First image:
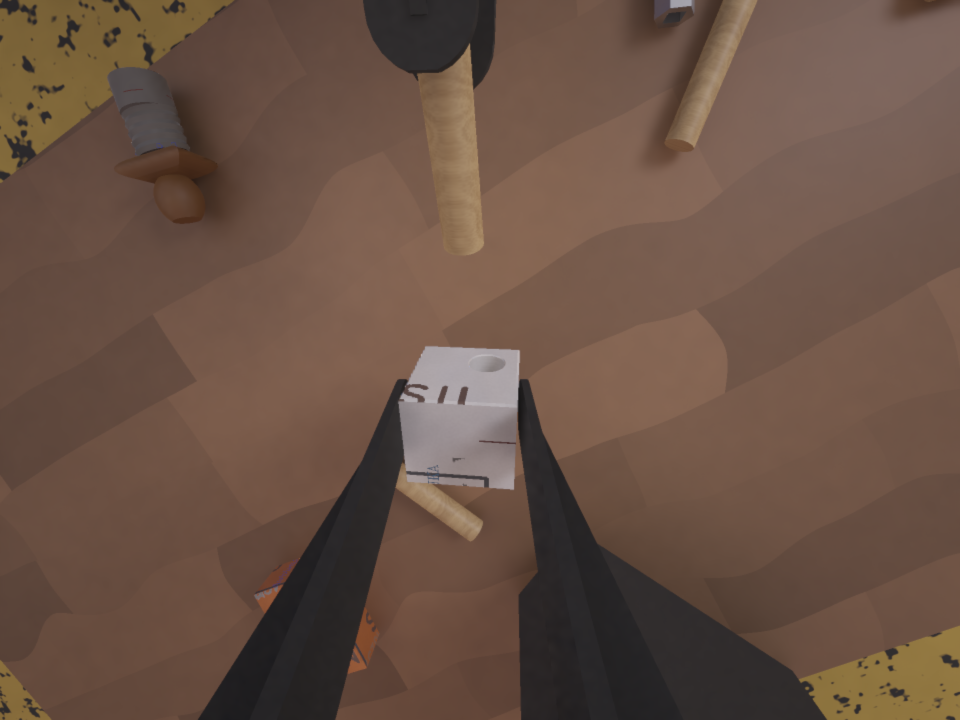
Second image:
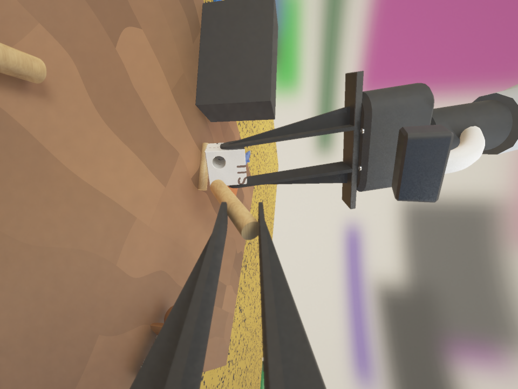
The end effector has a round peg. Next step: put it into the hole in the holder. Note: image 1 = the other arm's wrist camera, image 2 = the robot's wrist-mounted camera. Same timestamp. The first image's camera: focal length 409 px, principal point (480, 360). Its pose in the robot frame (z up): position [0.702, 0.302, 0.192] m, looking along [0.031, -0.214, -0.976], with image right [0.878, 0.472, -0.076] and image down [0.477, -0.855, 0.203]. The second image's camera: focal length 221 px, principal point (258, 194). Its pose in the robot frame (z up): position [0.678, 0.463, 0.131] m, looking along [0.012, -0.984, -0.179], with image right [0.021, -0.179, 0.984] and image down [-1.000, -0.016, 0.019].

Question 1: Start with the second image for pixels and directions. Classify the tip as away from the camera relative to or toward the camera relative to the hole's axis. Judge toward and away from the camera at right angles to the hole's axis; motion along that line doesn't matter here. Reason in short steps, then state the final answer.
The second image: tip at (217, 186), hole at (218, 162)
The first image: tip at (463, 244), hole at (487, 362)
Let g be the gap along the axis, d the offset away from the second image's camera, and s the offset to the right in the second image
s ≈ 1.9 mm
In the second image it looks 18.1 mm out along the axis: 0.31 g + 0.95 d - 0.01 s = 18.1
In the first image it looks 34.3 mm out along the axis: 0.88 g + 0.16 d - 0.45 s = 34.3
Solving: g = 38.8 mm, d = 6.4 mm
Answer: Away
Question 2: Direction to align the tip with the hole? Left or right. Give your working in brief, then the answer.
Tip at (217, 186), hole at (218, 162)
Gap along the axis ≈ 38.7 mm
Pushed straight in, it lands at (219, 169)
Its miss has a component of 2.1 px right
Scale that way ≈ 1.12 px/mm
Offset = 2.1 / 1.12 = 1.9 mm
Answer: Left
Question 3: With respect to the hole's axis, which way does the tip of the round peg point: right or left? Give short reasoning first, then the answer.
Tip at (217, 186)
50 mm back along its center line: (242, 219)
If it were straight, that would be at (212, 222)
The difference has a component of 29.3 px right
At about 1.76 px/mm, that's 29.3 / 1.76 = 16.6 mm
Its back end leans asin(16.6 / 50) = 19° that way, so its tip points left
Answer: Left
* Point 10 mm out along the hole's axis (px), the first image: (487, 335)
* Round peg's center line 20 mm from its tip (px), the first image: (456, 174)
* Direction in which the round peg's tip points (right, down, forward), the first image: [0.07, 0.68, 0.73]
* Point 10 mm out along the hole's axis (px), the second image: (218, 166)
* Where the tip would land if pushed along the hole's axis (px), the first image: (466, 362)
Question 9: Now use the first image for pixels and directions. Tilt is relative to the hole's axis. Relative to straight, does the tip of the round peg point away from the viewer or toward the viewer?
away
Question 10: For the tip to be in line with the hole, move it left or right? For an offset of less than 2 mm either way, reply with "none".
Right
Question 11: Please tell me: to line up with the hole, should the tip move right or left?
Right
